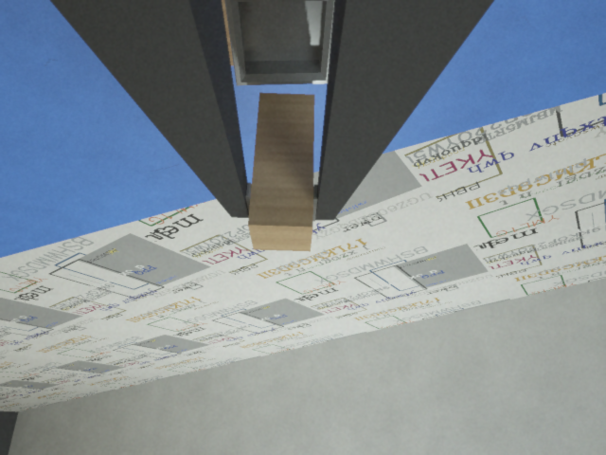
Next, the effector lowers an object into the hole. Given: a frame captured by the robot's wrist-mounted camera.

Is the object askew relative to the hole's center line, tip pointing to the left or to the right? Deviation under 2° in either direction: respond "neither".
Right
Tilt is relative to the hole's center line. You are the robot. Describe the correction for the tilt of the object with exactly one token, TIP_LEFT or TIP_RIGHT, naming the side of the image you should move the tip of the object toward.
TIP_LEFT
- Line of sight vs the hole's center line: 37.1°
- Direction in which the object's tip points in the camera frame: [0.02, -0.90, 0.43]
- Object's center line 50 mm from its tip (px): [281, 226]
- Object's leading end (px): [287, 112]
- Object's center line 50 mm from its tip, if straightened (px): [294, 221]
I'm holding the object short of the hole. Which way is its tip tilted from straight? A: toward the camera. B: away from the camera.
A
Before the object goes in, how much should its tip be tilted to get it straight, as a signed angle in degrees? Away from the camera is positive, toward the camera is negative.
+3.7°
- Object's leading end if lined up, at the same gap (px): [283, 51]
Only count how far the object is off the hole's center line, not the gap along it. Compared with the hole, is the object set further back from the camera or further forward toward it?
Further back
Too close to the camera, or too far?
Too far.
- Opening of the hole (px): [283, 44]
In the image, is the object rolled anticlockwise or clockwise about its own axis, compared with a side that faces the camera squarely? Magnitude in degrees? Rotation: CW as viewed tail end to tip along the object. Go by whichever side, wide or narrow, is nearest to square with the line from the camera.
Anticlockwise, 2.5°
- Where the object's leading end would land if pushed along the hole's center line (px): [287, 105]
